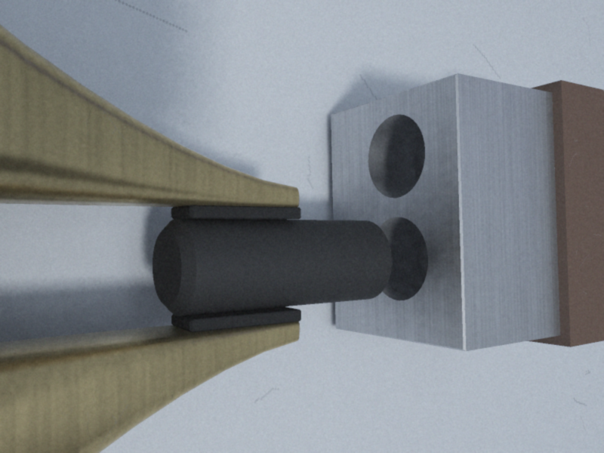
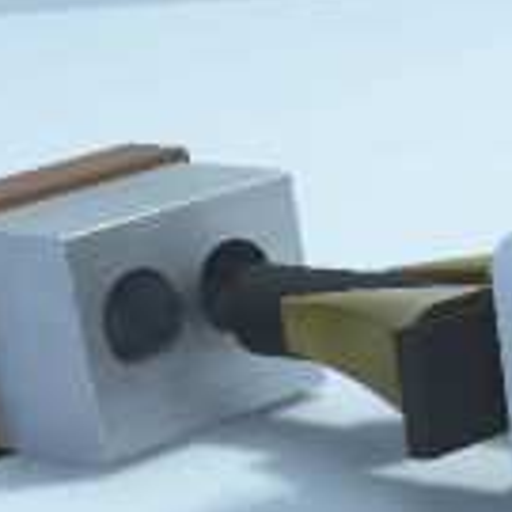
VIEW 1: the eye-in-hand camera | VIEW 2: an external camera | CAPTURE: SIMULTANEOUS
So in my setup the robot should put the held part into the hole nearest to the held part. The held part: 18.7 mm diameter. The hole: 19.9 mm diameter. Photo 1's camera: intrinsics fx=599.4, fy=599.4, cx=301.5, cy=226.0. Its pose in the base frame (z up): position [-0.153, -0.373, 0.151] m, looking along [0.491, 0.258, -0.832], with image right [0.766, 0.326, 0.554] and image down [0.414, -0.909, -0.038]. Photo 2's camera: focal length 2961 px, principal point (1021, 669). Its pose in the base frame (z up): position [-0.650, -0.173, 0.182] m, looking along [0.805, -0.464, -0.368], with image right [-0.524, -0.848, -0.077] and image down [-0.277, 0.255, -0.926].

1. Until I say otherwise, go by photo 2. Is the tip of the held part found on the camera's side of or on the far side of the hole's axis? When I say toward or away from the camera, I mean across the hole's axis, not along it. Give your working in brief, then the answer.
Photo 2: tip at (257, 308), hole at (237, 287)
Photo 1: tip at (371, 259), hole at (397, 258)
Let g be the gap along the axis, d the offset away from photo 2's camera, and s the offset downward in photo 2
s ≈ 3.8 mm
In photo 2 it looks 4.2 mm out along the axis: 0.66 g + 0.75 d = 4.2
In photo 1 it looks -0.1 mm across the axis (down is positive): 0.93 d - 0.37 s = -0.1
Solving: g = 4.8 mm, d = 1.4 mm
Answer: far side
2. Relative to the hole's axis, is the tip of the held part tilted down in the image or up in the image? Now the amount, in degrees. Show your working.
Tip at (257, 308)
10 mm back along its center line: (291, 312)
If it were straight, that would be at (291, 312)
The difference has a component of 0.7 px up in the image
At about 5.02 px/mm, that's 0.7 / 5.02 = 0.1 mm
Its tail end leans asin(0.1 / 10) = 1° that way, so its tip points down in the image
Answer: down, 1°
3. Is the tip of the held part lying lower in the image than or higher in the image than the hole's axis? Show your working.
Tip at (257, 308), hole at (237, 287)
Gap along the axis ≈ 4.8 mm
Pushed straight in, it lands at (240, 306)
Its miss has a component of 18.7 px down in the image
Scale that way ≈ 4.96 px/mm
Offset = 18.7 / 4.96 = 3.8 mm
Answer: lower
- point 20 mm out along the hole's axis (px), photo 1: (329, 261)
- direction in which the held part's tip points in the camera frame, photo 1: [0.82, 0.00, 0.57]
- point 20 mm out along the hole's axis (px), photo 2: (306, 295)
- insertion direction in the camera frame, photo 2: [-0.83, -0.15, 0.54]
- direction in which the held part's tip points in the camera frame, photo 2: [-0.83, -0.13, 0.55]
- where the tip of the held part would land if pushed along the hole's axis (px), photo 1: (386, 258)
